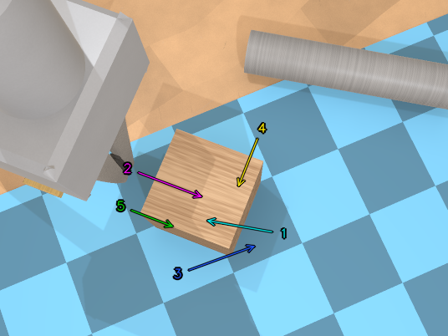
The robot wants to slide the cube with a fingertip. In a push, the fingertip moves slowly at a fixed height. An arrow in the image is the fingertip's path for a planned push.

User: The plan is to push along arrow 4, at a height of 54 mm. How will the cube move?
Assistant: It slides, and turns clockwise by about 25° (seen from above).
